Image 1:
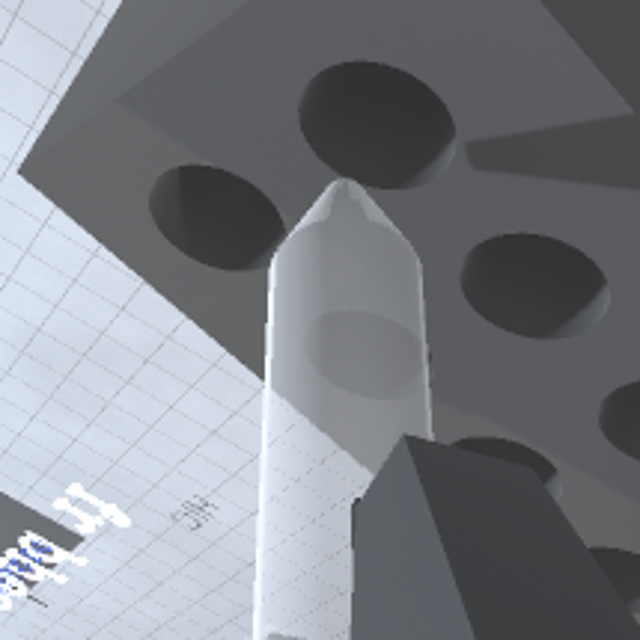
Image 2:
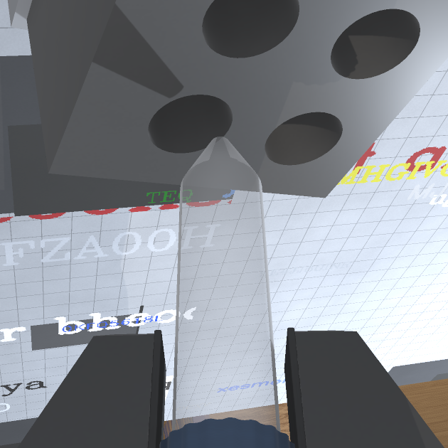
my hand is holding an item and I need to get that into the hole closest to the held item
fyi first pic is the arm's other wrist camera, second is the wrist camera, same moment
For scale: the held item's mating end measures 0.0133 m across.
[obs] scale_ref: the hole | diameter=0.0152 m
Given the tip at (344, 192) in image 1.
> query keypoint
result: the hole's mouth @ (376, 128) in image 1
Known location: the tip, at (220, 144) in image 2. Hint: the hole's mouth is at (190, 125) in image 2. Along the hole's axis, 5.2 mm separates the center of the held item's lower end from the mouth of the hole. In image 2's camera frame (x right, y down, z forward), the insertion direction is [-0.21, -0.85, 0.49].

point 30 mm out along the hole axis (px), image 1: (277, 370)
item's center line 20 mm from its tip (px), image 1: (346, 340)
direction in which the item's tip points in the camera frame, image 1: [0.01, -0.74, 0.68]
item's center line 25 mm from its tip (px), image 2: (222, 248)
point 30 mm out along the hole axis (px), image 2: (229, 270)
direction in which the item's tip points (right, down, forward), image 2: [0.01, -0.74, 0.68]
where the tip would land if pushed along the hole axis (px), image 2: (213, 121)
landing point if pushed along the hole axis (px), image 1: (359, 156)
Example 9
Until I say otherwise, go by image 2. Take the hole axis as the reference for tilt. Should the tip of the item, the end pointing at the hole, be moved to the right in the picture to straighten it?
No
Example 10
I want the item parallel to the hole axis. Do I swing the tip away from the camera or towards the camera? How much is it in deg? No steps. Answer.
15° towards
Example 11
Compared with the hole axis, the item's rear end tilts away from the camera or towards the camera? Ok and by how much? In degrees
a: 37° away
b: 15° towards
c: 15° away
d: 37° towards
b
